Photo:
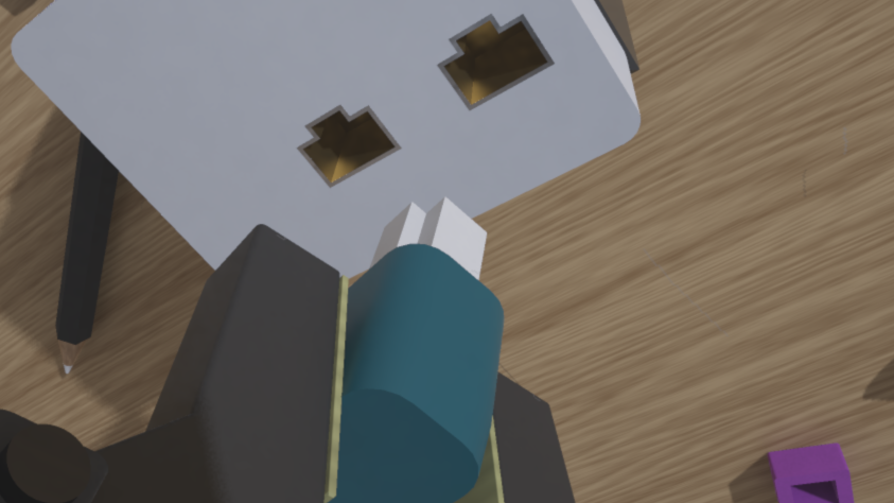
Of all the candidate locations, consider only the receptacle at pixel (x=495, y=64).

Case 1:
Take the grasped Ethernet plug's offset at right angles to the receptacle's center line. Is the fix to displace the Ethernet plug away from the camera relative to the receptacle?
No
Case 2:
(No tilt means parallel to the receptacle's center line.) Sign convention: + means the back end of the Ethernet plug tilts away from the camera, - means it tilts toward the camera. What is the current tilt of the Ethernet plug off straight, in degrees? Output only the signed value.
-4.6
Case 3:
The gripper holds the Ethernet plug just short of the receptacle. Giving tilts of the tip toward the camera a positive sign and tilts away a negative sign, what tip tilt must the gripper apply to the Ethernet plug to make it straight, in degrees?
+4.6°
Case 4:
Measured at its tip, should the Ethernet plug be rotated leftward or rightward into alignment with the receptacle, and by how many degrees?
Leftward, 4.0°
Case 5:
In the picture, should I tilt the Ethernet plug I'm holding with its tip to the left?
Yes
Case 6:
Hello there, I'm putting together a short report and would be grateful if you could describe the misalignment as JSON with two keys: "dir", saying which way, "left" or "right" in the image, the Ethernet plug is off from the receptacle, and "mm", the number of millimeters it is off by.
{"dir": "left", "mm": 6}
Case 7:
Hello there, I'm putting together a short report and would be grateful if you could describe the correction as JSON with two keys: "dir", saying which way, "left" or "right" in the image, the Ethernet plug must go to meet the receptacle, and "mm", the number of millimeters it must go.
{"dir": "right", "mm": 6}
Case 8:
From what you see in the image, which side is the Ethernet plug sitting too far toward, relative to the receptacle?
The left
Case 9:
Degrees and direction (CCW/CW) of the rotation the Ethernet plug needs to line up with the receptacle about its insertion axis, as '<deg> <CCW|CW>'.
14.7 CW
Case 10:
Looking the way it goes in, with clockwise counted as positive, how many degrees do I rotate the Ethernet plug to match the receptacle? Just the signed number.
+14.7
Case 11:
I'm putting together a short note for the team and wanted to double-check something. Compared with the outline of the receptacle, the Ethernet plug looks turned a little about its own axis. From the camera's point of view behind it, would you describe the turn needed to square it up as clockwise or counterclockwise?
Clockwise
